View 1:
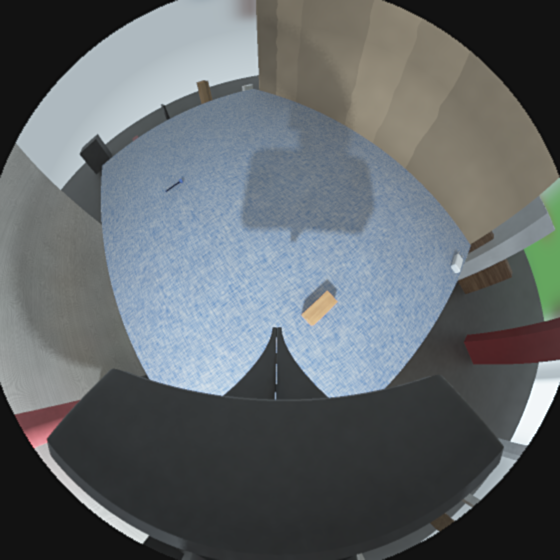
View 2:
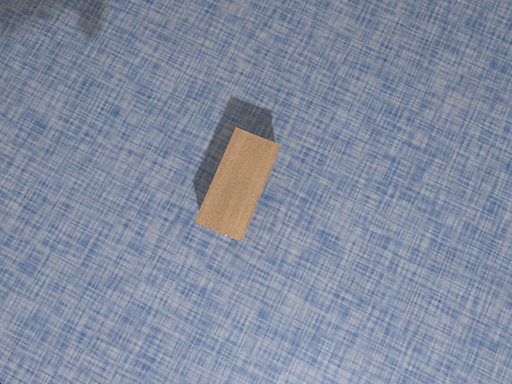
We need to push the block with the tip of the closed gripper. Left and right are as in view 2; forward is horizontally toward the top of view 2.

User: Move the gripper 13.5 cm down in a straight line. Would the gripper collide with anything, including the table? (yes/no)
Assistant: yes
